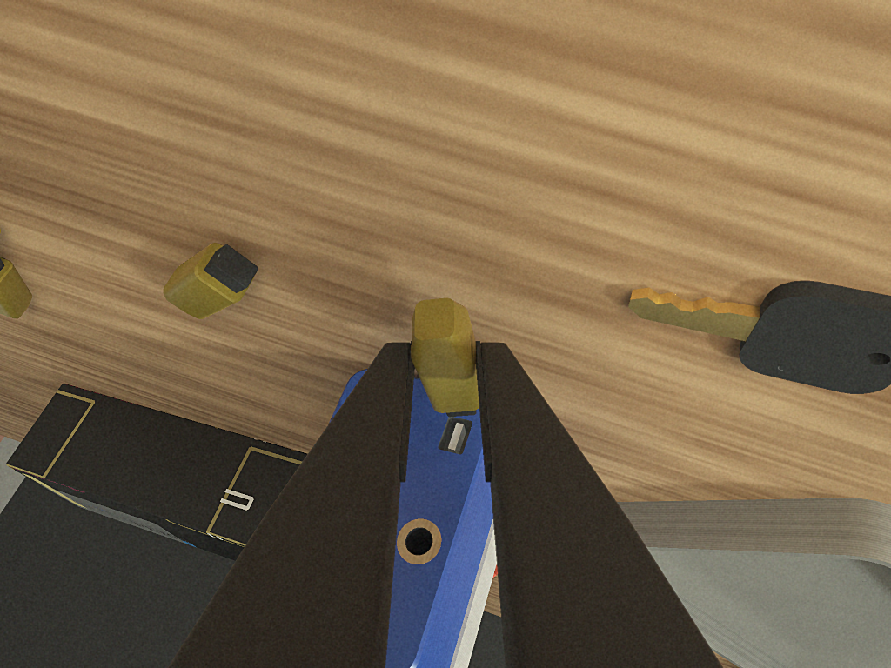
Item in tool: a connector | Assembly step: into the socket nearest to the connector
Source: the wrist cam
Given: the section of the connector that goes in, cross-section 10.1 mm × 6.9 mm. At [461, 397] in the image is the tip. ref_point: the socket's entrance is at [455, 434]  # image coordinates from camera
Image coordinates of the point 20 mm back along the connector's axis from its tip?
[447, 355]
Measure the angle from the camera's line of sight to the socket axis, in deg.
26
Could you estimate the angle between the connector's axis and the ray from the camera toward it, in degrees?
28
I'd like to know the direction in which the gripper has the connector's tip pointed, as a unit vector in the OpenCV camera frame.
[0.17, 0.52, 0.84]
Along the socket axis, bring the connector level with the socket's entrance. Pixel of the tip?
[474, 446]
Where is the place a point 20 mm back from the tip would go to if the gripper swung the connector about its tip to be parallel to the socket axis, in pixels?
[449, 352]
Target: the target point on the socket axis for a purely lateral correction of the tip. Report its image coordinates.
[439, 384]
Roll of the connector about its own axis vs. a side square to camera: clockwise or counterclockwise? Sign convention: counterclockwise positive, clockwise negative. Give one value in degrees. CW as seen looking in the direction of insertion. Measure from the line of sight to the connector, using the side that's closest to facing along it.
-16
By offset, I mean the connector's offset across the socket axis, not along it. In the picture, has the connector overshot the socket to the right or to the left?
It has overshot to the right.
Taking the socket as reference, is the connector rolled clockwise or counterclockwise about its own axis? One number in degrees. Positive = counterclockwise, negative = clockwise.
+18
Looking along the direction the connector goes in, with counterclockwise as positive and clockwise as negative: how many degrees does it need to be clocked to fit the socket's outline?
-18°
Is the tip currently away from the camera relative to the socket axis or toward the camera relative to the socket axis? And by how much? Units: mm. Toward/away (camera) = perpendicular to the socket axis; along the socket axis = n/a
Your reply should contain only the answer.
4.9 mm toward
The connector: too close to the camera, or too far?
Too close
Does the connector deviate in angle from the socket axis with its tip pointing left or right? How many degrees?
2 degrees right
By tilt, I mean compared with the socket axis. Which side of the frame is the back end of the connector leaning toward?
Left
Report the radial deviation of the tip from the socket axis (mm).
6.5
